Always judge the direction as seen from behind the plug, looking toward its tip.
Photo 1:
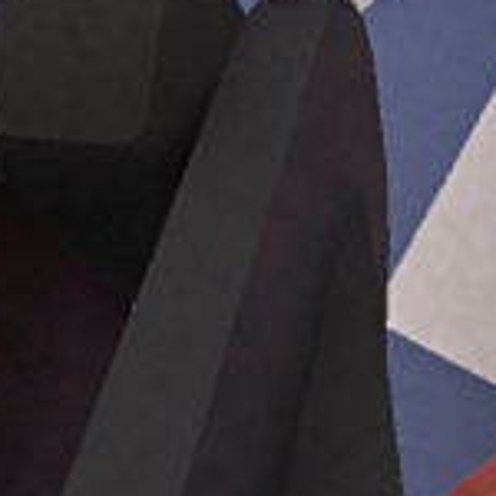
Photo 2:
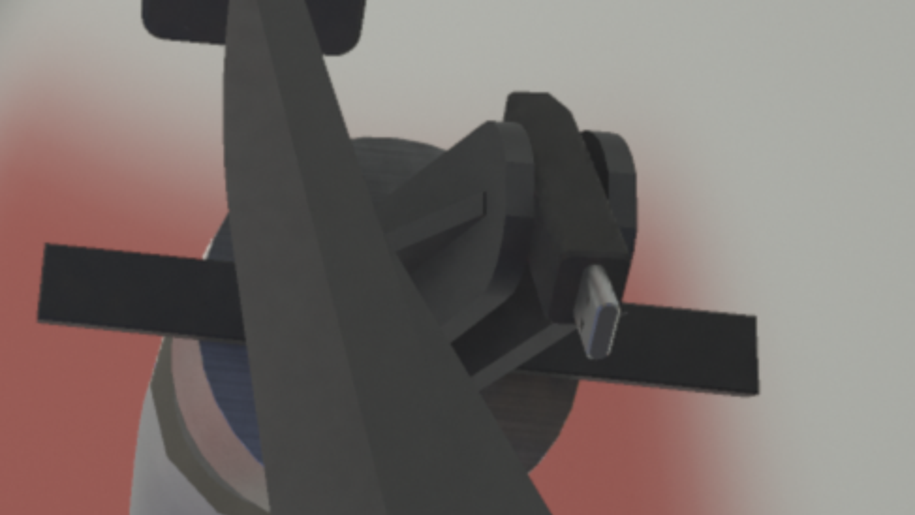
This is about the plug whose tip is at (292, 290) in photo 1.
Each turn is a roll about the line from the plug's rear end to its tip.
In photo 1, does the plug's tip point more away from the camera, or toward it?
Away

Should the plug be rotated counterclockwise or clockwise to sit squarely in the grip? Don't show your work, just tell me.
Counterclockwise
